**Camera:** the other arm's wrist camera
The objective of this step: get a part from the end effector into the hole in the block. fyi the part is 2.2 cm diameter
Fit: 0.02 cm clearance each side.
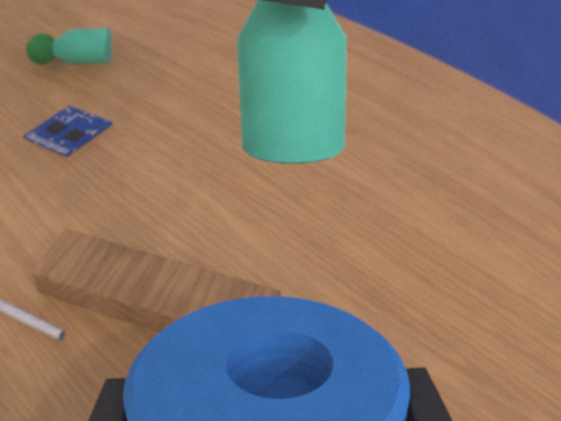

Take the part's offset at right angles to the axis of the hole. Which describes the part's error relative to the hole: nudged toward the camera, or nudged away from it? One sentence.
It's nudged away from the camera.
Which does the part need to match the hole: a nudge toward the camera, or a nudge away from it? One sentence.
It needs a nudge toward the camera.
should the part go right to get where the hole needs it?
no
